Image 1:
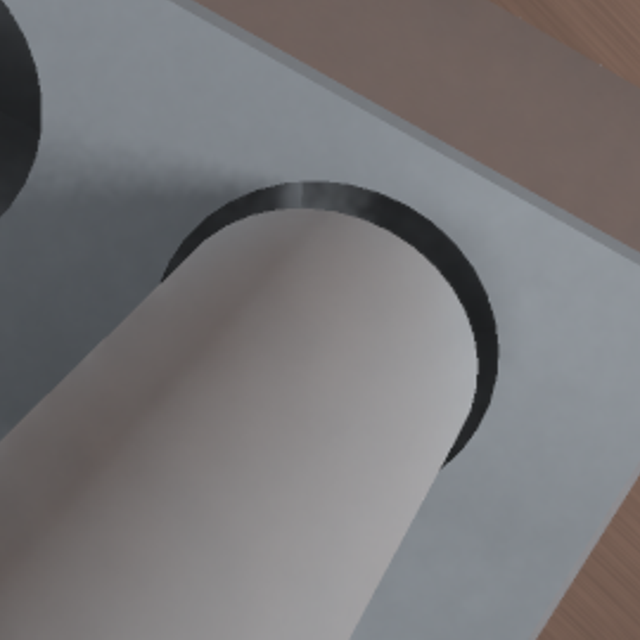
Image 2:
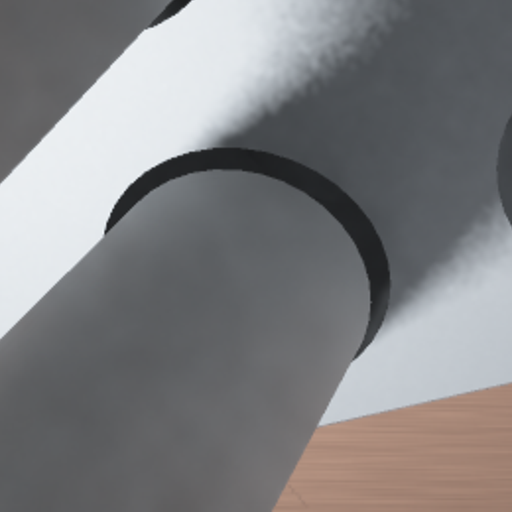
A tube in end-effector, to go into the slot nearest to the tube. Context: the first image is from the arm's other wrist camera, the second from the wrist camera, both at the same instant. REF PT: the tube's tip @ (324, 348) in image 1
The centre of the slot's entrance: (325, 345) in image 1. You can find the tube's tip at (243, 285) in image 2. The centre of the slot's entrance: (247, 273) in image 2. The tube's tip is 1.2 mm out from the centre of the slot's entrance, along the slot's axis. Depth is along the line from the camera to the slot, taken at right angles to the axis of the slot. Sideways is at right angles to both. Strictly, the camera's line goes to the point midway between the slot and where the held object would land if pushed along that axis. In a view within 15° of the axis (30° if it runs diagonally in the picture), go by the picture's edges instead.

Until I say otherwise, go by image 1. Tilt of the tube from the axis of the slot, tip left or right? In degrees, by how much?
2.7 deg right

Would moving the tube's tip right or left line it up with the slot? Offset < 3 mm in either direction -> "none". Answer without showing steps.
none

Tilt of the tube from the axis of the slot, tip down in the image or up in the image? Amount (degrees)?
5.2 deg up

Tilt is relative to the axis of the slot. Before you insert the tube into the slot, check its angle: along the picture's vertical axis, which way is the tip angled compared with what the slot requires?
Up
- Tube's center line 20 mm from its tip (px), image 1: (210, 500)
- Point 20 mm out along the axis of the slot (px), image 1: (225, 468)
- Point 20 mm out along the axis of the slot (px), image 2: (166, 420)
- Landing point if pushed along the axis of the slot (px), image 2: (247, 277)
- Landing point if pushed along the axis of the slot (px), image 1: (329, 342)

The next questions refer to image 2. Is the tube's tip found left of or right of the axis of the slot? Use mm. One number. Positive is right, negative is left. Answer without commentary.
0

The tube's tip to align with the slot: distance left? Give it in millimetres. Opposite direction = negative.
0

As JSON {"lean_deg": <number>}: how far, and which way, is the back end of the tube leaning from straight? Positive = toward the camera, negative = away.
{"lean_deg": 3.7}

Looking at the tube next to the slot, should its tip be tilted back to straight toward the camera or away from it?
Its tip should be tilted back toward the camera.
